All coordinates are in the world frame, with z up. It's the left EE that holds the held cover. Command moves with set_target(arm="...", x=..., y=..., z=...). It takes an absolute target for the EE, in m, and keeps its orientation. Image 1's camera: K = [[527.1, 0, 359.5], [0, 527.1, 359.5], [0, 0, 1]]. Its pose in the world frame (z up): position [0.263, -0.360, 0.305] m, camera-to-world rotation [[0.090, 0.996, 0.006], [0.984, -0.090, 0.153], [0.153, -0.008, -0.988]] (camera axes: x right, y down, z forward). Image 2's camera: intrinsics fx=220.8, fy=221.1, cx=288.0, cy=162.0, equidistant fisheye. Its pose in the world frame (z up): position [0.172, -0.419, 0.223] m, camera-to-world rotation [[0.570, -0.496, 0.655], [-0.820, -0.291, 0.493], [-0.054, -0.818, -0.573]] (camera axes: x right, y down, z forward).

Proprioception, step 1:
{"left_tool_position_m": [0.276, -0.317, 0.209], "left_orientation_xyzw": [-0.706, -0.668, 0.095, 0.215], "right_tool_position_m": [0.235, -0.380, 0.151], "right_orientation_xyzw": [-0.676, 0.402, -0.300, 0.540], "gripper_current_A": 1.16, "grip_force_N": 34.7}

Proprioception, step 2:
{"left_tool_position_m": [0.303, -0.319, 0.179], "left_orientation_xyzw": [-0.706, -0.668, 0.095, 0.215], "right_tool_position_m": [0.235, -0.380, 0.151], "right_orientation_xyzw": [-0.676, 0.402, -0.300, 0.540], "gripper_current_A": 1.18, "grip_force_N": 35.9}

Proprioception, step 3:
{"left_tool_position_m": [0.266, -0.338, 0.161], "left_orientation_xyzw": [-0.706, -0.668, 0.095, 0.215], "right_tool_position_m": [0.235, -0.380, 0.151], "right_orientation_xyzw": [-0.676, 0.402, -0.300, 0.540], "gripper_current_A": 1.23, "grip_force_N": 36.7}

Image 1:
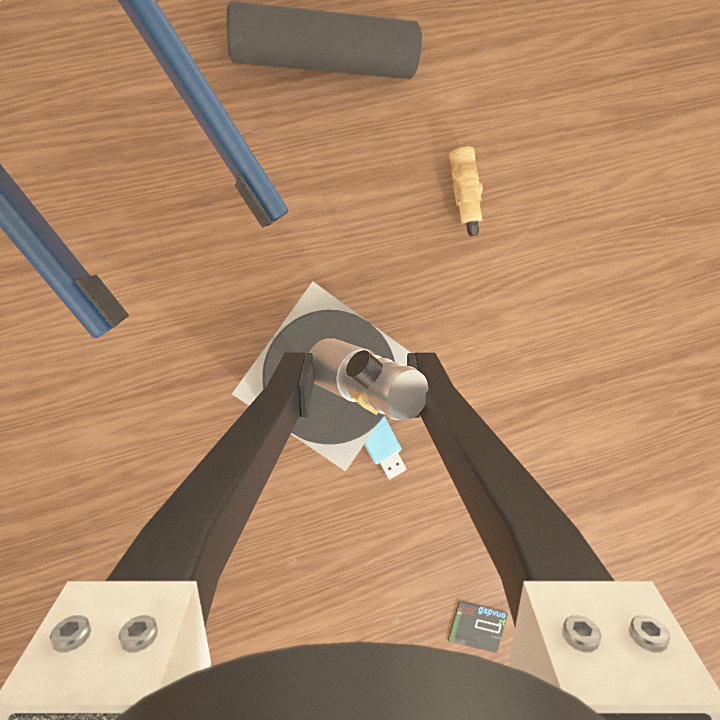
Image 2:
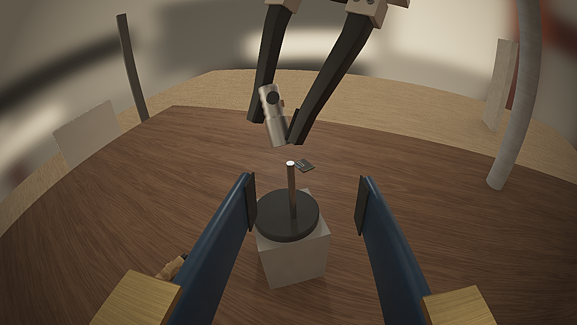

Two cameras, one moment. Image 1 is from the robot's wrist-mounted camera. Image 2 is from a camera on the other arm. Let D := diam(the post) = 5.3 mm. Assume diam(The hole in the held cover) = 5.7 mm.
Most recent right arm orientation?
[-0.676, 0.402, -0.300, 0.540]
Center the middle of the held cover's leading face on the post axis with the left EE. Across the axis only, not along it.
set_target(arm="left", x=0.270, y=-0.341, z=0.161)
